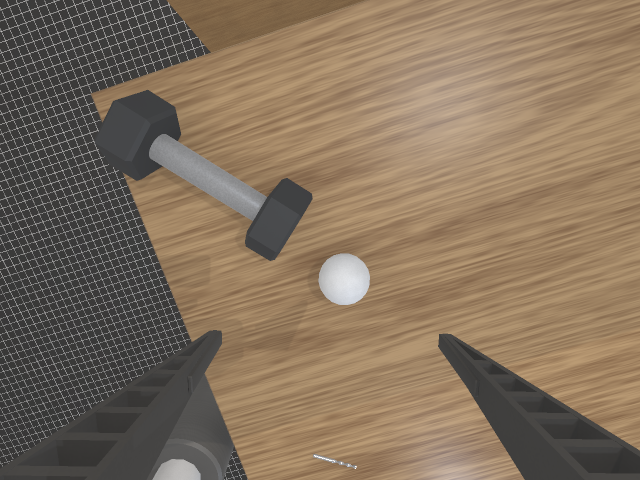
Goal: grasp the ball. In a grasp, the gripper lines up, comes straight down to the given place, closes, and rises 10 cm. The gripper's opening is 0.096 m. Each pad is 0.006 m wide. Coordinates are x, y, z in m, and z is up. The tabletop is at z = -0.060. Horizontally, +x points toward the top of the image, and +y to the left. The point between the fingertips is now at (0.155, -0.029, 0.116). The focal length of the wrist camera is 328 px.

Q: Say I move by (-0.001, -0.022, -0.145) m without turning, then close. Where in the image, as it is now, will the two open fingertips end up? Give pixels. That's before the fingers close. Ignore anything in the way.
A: (295, 260) and (404, 262)

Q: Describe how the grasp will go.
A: It slips out as the fingers close.

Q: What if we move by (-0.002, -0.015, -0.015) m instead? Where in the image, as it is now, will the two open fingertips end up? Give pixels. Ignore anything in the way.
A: (261, 326) and (456, 329)
